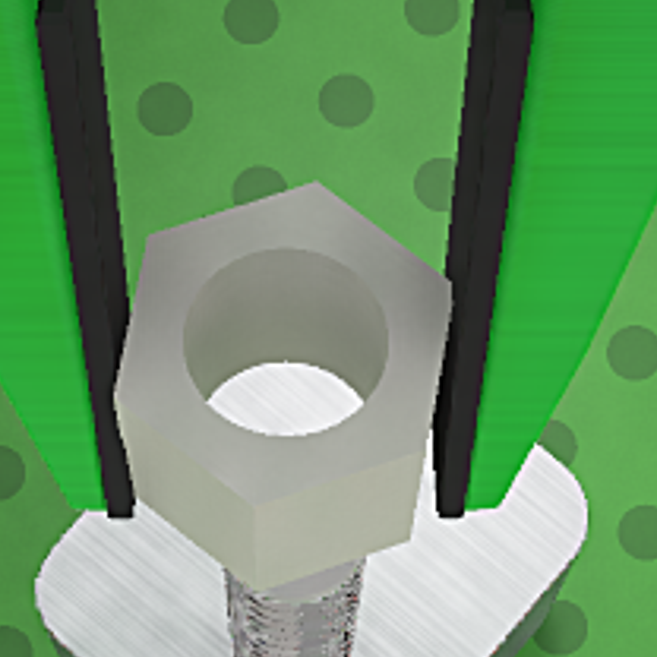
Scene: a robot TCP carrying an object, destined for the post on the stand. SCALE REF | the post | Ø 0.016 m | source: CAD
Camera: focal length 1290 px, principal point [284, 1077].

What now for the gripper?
Swing the object's back end 6 degrees closer to the camera, pivoting on its bottom. Shift the object 1 mm right. Then slide it straight on.
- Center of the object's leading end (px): [284, 445]
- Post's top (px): [294, 528]
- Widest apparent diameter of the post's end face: 139 px
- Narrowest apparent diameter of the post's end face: 135 px
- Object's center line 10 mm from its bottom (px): [285, 371]
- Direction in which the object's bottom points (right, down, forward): [0.00, 0.14, 0.99]
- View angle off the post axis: 26 degrees
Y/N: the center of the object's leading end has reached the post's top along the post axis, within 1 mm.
No
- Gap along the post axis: 16 mm
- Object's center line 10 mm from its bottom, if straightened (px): [285, 382]
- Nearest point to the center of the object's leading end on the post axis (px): [296, 446]
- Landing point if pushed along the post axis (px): [284, 527]
